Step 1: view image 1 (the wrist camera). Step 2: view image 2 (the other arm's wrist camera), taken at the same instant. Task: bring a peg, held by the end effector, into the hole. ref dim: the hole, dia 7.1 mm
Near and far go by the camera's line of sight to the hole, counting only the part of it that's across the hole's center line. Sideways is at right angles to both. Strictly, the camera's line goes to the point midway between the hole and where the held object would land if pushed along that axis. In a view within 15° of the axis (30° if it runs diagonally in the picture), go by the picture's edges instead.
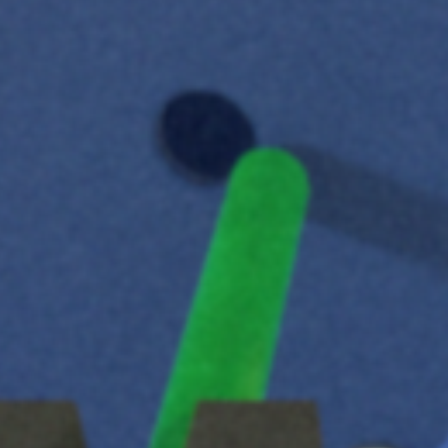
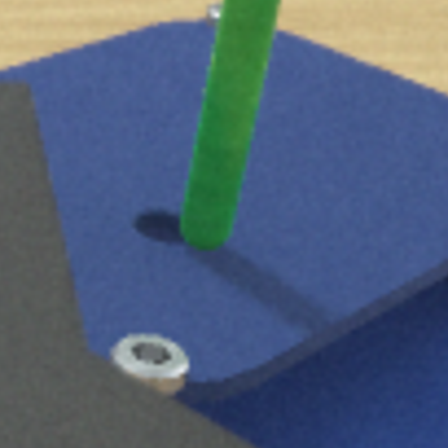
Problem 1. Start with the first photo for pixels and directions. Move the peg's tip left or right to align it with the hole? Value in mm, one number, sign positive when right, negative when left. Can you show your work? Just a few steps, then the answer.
Leading end at (274, 170), hole at (205, 142)
Gap along the axis ≈ 0.2 mm
Pushed straight in, it lands at (274, 169)
Its miss has a component of 74.2 px right
Scale that way ≈ 14.72 px/mm
Offset = 74.2 / 14.72 = 5.0 mm
Answer: -5.0
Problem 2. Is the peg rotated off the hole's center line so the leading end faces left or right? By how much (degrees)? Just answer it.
4° left
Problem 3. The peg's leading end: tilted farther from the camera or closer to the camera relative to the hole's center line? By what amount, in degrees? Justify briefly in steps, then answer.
Leading end at (274, 170)
20 mm back along its center line: (235, 318)
If it were straight, that would be at (222, 294)
The difference has a component of 16.1 px farther from the camera
At about 14.5 px/mm, that's 16.1 / 14.5 = 1.1 mm
Its tail end leans asin(1.1 / 20) = 3° that way, so its leading end points closer to the camera
Answer: 3° closer
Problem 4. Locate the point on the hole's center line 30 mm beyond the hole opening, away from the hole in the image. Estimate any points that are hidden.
(100, 340)
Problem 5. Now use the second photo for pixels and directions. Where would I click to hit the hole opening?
(167, 225)
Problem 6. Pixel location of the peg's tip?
(201, 245)
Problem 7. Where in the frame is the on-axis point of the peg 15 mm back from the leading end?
(228, 116)
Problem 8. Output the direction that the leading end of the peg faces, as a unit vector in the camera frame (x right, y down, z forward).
[-0.11, 0.82, 0.56]
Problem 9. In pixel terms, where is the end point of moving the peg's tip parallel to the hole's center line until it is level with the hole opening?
(201, 247)
